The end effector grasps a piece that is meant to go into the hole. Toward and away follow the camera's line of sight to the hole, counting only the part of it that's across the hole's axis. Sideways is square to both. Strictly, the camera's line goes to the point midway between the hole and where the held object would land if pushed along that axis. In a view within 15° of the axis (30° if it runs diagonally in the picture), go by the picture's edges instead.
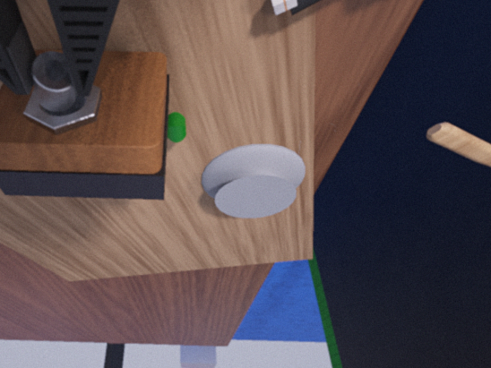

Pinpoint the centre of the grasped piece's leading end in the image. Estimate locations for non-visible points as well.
(55, 93)
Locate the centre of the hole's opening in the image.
(63, 99)
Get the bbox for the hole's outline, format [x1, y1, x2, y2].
[41, 86, 84, 114]
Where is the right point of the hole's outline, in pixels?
(83, 94)
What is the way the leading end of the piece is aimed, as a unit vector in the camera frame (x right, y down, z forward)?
[-0.31, 0.18, 0.93]
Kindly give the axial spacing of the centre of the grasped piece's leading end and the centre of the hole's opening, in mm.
4.4 mm
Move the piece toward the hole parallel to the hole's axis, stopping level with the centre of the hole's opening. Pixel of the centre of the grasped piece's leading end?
(58, 101)
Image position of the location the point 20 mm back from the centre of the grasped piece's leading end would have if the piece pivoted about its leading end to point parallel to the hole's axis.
(41, 52)
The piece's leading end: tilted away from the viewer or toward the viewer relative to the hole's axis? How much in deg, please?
Away, 29°
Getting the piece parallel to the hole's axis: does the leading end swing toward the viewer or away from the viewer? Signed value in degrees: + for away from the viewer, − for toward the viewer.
-29
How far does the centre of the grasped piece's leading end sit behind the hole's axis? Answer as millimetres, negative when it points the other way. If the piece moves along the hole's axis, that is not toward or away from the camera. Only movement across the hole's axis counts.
-0.4
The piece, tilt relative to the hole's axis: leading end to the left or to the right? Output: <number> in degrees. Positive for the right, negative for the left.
-8
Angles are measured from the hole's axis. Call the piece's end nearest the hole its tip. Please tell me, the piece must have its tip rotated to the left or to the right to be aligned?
To the right.
